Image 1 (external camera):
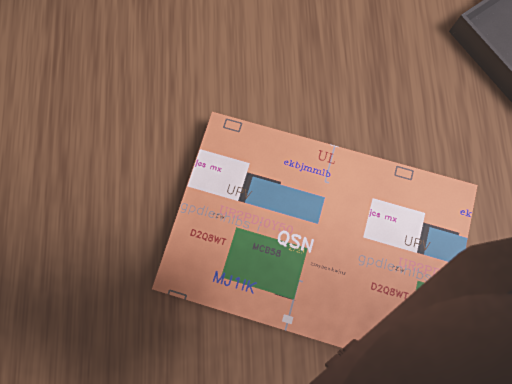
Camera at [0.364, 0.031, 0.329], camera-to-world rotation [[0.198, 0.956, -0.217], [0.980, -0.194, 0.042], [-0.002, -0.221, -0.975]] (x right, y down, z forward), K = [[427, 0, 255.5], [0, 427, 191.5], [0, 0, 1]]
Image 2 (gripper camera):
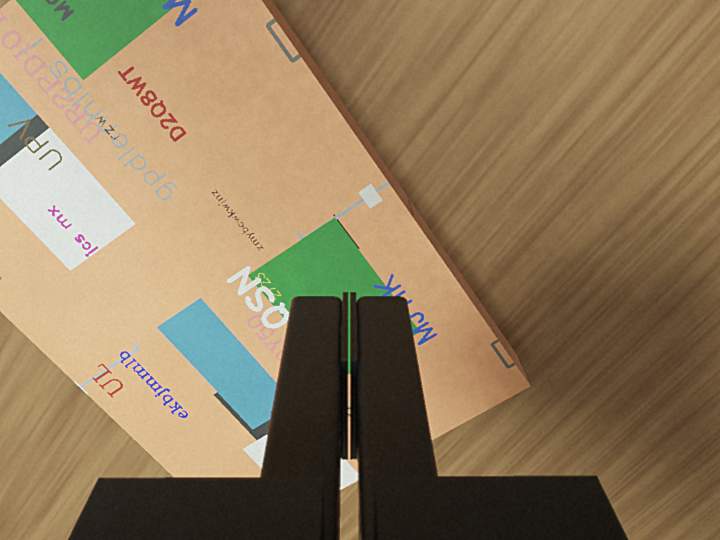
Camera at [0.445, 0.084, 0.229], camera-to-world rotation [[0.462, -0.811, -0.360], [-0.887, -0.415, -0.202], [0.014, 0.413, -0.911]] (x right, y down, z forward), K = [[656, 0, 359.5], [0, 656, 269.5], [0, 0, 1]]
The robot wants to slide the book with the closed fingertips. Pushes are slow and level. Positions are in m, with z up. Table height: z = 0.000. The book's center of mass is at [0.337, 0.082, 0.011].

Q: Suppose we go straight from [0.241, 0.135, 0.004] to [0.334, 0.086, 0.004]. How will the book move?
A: It slides along with almost no turn.

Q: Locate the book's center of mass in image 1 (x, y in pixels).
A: [316, 237]
